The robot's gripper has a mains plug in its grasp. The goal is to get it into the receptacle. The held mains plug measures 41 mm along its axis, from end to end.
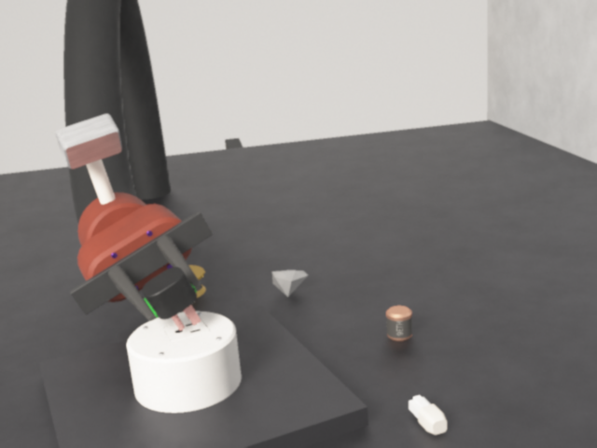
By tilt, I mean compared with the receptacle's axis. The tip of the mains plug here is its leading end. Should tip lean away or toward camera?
toward
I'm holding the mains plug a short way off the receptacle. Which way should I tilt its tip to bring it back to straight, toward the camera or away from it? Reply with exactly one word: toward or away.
toward
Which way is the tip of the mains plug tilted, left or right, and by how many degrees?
Right, 21 degrees
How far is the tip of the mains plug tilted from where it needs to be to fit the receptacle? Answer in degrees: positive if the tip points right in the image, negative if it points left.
+21°
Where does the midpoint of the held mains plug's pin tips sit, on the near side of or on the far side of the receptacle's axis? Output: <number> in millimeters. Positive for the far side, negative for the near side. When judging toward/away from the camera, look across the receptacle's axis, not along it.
-2.9
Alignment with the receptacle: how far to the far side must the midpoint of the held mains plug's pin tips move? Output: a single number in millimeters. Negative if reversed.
2.9
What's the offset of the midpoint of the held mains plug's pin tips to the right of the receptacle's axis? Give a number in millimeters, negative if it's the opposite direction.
2.4
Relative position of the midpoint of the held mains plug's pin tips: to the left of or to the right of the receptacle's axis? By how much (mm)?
2.4 mm right
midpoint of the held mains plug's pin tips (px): (189, 324)
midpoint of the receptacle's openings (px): (186, 329)
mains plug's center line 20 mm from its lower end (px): (176, 303)
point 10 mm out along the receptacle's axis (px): (184, 317)
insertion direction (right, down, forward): [0.08, 0.95, 0.31]
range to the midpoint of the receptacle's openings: 55.7 cm
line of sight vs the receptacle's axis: 65°
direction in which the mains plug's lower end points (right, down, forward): [0.40, 0.81, 0.43]
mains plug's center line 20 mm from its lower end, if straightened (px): (185, 299)
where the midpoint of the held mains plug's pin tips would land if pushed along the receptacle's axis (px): (189, 330)
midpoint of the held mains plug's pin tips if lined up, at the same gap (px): (185, 323)
